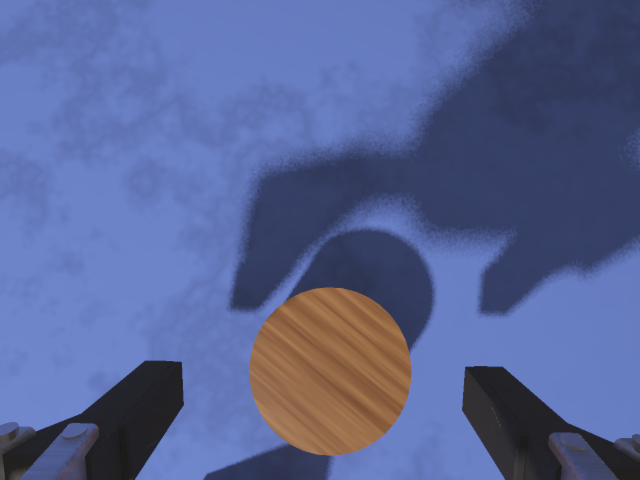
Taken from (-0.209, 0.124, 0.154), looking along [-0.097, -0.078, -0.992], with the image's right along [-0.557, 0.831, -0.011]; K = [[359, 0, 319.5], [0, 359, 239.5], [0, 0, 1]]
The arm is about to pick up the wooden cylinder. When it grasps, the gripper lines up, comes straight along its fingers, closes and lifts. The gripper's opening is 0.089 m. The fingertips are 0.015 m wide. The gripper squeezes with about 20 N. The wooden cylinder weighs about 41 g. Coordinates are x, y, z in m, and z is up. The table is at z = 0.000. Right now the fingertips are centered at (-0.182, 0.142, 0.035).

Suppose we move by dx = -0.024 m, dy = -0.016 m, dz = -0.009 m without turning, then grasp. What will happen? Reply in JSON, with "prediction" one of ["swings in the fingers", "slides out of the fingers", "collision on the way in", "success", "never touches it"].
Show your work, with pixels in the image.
Open fingertips: (197, 290) and (448, 294)
Their height above the table: 0.025 m
Way in: clear.
The fingers overlap it by 0.006 m from their tips.
They meet a corner or a slope.
That's too steep for friction to hold.
Answer: {"prediction": "slides out of the fingers"}
